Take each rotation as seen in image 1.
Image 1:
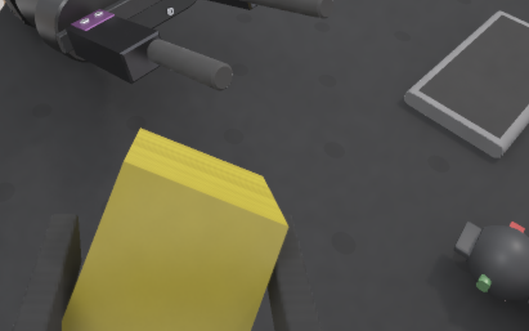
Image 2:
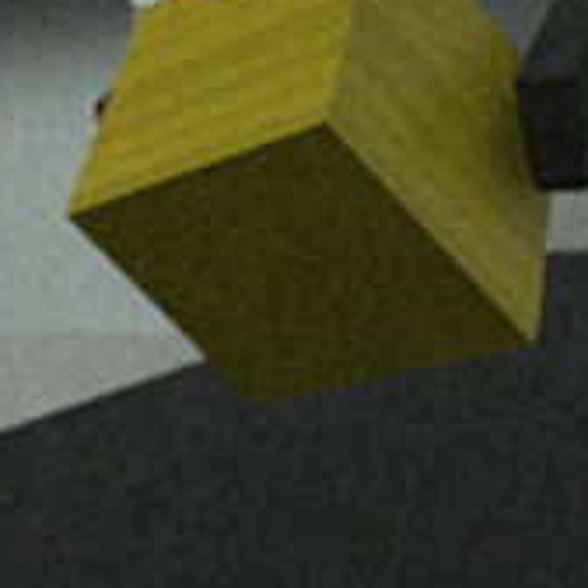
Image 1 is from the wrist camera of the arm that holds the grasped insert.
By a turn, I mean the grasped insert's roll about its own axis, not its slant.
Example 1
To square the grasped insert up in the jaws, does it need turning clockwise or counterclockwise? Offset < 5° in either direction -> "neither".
Counterclockwise
